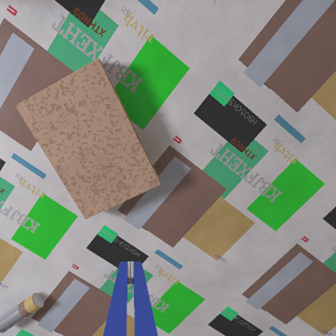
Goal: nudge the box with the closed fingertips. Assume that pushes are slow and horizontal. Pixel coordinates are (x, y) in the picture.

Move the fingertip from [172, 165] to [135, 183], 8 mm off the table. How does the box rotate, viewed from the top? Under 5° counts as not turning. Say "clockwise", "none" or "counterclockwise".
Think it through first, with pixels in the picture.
In the picture, it goes mostly left.
The center of mass is at [93, 143].
The push's line passes below the center of mass.
Pushing left, below the center of mass, turns it clockwise.
Answer: clockwise
